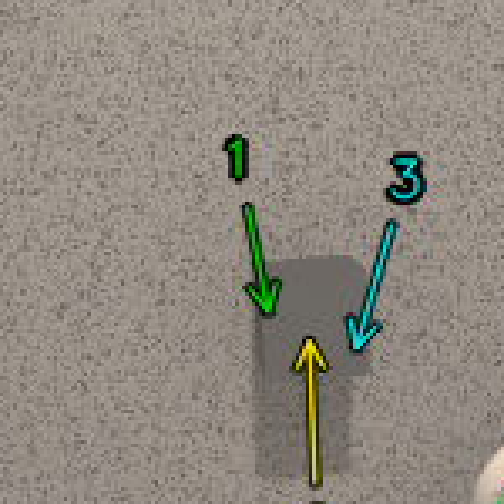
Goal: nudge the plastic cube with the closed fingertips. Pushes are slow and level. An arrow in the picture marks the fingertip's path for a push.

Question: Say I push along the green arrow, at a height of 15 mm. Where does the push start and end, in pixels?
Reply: From [247, 206] to [268, 311]

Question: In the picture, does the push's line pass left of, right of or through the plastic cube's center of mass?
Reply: Left of it

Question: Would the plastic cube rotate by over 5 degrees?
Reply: Yes
